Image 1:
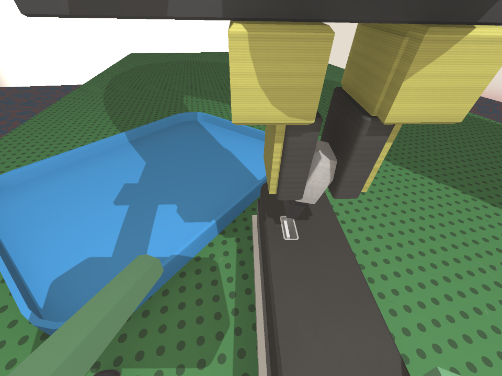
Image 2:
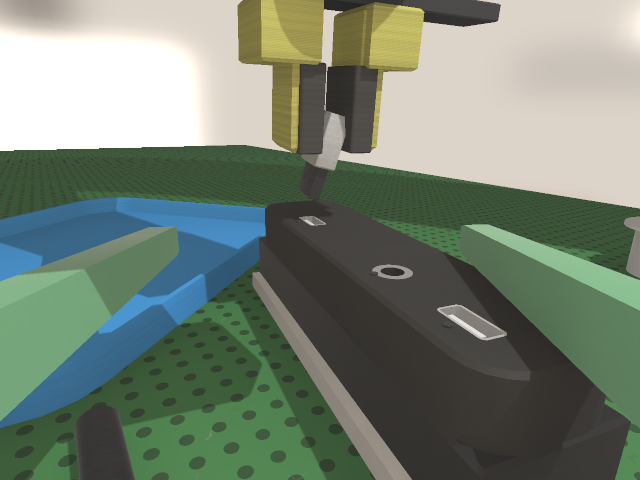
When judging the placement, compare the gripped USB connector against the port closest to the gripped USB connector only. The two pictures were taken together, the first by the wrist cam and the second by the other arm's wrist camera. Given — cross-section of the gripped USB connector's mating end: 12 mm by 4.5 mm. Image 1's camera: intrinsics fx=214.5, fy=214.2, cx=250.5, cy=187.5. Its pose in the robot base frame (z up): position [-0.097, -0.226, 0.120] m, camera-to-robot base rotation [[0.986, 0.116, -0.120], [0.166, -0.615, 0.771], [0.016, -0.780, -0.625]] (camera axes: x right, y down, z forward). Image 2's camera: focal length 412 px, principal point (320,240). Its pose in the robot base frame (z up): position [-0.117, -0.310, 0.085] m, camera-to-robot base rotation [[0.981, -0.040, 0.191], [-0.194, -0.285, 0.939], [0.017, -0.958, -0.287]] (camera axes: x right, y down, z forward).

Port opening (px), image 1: (288,227)
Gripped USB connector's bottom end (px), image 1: (289,207)
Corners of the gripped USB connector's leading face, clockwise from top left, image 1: (282,196), (291,197), (296,219), (286,218)
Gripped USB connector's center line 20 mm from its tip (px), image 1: (310,174)
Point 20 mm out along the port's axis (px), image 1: (295,193)
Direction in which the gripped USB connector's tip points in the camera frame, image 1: [-0.26, 0.67, 0.69]
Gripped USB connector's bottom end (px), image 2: (308,194)
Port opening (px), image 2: (312,220)
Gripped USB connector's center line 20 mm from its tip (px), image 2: (323,143)
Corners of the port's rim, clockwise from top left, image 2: (300,217), (312,216), (325,224), (311,225)
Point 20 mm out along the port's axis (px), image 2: (312,168)
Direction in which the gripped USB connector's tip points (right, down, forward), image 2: [-0.29, 0.91, 0.30]
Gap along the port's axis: 0.010 m
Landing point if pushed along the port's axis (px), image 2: (307,219)
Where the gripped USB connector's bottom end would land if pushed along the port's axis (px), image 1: (286,222)

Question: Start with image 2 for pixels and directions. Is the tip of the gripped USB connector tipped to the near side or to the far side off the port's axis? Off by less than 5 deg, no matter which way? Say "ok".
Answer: ok

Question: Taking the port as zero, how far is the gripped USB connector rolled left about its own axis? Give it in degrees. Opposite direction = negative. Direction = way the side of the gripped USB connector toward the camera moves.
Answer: -1

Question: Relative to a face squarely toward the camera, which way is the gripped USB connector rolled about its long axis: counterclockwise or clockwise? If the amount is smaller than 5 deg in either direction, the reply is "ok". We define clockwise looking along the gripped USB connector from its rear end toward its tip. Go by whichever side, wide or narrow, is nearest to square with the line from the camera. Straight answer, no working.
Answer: Counterclockwise

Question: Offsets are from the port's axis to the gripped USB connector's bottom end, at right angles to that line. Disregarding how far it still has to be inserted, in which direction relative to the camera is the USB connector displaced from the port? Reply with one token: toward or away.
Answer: away

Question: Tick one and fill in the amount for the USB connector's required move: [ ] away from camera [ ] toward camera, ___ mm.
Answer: Toward camera, 2 mm

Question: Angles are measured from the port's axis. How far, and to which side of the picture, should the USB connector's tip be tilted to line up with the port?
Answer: 16° to the right

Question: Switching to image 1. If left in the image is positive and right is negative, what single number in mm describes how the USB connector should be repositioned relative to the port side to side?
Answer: -1 mm

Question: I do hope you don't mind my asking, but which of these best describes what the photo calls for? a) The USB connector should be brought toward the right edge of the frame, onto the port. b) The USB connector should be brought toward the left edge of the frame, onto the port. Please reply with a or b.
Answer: a

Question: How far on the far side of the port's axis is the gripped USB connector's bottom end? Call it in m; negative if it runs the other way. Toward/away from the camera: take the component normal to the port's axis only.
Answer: 0.003

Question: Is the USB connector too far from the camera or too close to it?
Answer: Too far from the camera, by 3 mm.
